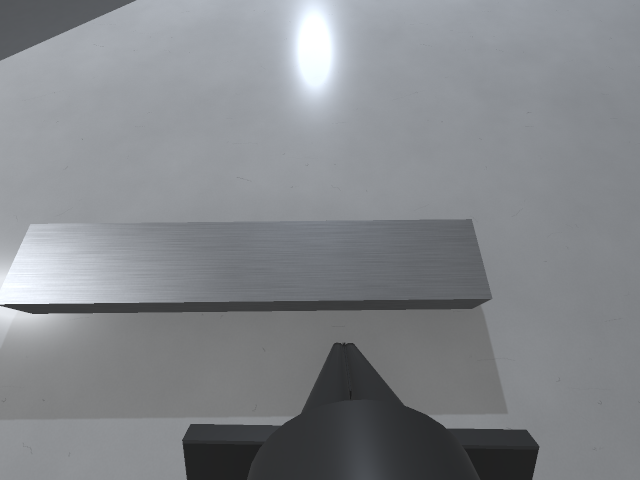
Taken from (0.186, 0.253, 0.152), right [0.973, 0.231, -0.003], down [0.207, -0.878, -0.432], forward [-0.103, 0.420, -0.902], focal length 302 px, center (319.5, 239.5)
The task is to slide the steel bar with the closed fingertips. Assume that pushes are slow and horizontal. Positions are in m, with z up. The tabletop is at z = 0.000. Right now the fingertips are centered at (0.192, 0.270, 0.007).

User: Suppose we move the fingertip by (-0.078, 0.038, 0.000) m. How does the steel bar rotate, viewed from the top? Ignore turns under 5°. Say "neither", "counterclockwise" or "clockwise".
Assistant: neither

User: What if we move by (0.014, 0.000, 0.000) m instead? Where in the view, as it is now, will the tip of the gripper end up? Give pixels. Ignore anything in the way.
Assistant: (373, 355)

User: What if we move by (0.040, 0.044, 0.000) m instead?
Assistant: (439, 276)
